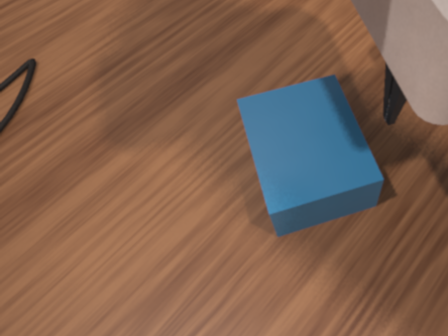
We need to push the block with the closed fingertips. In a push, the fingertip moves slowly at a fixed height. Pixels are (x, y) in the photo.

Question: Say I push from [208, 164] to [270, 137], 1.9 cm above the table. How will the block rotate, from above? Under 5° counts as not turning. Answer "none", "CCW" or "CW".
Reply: CW
